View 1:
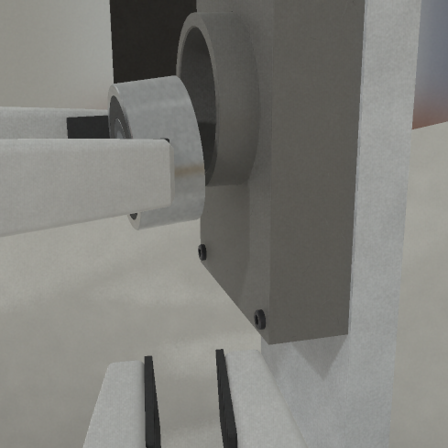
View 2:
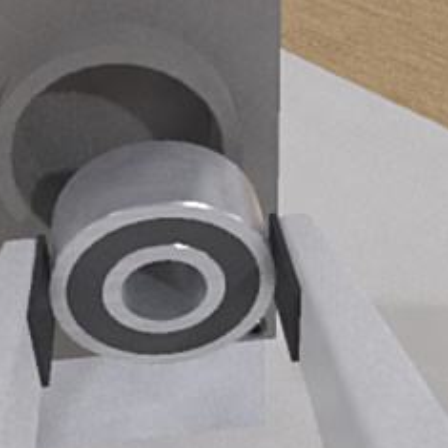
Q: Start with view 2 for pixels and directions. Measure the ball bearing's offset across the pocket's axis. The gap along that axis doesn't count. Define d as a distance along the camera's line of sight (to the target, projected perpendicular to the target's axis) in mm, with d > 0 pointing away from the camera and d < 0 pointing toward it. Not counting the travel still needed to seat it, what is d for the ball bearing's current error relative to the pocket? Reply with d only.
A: 11.7
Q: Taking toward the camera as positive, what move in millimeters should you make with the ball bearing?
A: 11.7 mm
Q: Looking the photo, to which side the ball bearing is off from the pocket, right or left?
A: Right
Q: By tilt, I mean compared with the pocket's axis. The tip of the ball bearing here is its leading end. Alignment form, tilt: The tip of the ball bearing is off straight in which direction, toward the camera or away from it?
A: The tip is off straight by 5° toward the camera.
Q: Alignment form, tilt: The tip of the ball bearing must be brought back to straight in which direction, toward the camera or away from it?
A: The tip must be brought back 5° away from the camera.
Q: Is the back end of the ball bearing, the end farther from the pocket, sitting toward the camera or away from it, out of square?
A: Away from it
